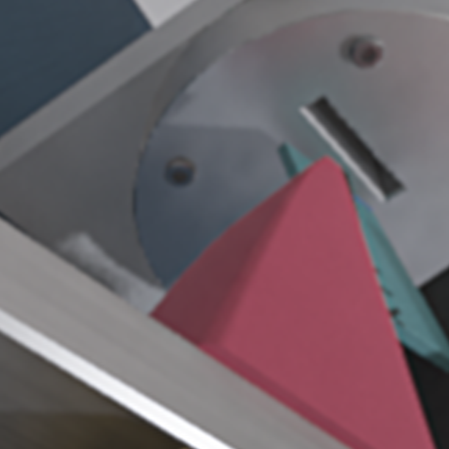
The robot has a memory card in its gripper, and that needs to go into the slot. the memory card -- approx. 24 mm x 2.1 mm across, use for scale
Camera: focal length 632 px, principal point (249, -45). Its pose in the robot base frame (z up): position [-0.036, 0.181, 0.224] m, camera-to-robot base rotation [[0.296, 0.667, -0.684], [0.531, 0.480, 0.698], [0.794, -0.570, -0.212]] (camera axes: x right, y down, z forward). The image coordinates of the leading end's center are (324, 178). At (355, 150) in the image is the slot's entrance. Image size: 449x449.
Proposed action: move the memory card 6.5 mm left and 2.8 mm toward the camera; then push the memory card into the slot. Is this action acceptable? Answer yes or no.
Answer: No. That move goes the wrong way. Swing the memory card's tail end 11 degrees left, pivoting on its leading end. Turn it 7 degrees clockwise, as seen from its tail end. Move the memory card 6.5 mm right and 2.8 mm toward the camera. Then push it straight in.
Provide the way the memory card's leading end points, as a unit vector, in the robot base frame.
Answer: [-0.91, 0.37, -0.18]
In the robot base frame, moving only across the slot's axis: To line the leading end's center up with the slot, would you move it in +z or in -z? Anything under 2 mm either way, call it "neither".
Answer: +z
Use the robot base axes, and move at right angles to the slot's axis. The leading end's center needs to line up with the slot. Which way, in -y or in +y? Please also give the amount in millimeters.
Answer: +y, 0.1 mm
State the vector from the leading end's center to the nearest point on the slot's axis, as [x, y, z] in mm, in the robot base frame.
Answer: [0.0, 0.1, 7.1]
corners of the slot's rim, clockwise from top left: (304, 109), (323, 97), (403, 188), (384, 199)
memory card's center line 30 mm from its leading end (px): (396, 321)
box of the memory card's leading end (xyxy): [276, 140, 370, 213]
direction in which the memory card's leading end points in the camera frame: [-0.22, -0.32, 0.92]
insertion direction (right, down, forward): [-0.03, -0.38, 0.92]
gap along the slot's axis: 2.3 mm
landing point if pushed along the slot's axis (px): (323, 169)
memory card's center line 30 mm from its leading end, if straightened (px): (355, 334)
